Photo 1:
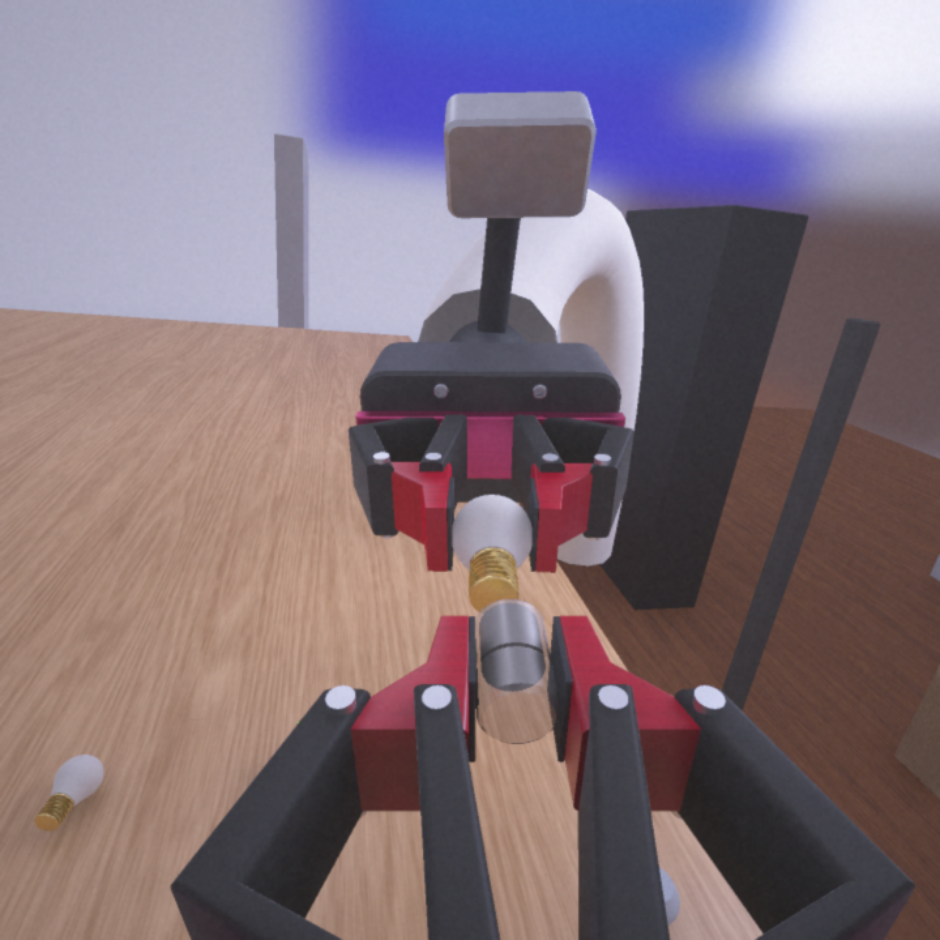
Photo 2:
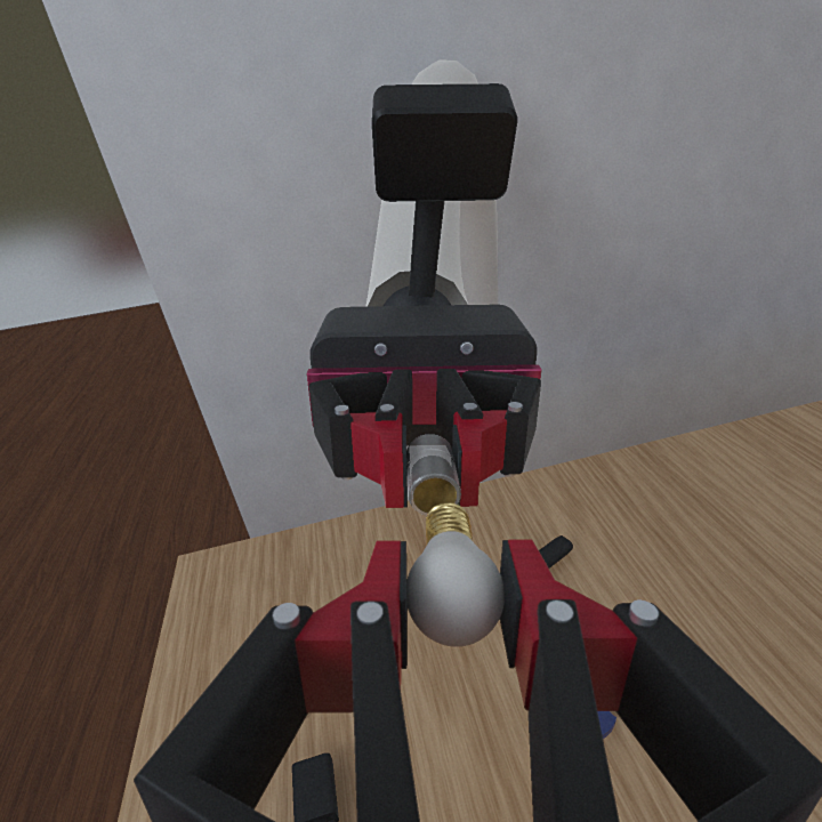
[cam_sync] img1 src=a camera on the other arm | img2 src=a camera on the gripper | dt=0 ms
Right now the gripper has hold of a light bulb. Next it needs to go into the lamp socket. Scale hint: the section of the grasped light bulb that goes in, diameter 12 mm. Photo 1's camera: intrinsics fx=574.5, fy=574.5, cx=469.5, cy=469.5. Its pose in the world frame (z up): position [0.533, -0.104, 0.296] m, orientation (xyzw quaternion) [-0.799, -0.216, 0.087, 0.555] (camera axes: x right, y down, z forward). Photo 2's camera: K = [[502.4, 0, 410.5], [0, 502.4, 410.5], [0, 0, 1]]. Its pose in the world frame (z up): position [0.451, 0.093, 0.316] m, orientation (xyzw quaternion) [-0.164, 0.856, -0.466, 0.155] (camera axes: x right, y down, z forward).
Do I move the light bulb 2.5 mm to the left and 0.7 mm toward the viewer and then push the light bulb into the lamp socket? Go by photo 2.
No. Tilt the light bulb's back end 2 degrees to the right, pivoting on its leading end. Then make that move, and push it straight in.
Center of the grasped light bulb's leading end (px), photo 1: [493, 597]
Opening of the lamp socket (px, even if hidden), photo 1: [508, 626]
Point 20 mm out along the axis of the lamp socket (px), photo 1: [501, 570]
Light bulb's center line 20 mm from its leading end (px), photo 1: [492, 547]
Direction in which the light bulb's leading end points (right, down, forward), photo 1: [-0.02, 0.45, -0.89]
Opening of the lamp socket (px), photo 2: [434, 496]
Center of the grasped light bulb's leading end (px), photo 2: [447, 519]
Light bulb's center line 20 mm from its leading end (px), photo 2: [452, 573]
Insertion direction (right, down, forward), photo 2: [-0.04, -0.45, 0.89]
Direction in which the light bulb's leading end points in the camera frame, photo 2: [0.00, -0.44, 0.90]
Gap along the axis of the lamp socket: 10.1 mm
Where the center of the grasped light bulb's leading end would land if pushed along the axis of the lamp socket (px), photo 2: [443, 497]
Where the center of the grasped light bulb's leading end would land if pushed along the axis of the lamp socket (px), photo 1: [496, 627]
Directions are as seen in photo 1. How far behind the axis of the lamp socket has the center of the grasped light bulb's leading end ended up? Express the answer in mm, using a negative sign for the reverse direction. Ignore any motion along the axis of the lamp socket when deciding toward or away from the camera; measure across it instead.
0.1
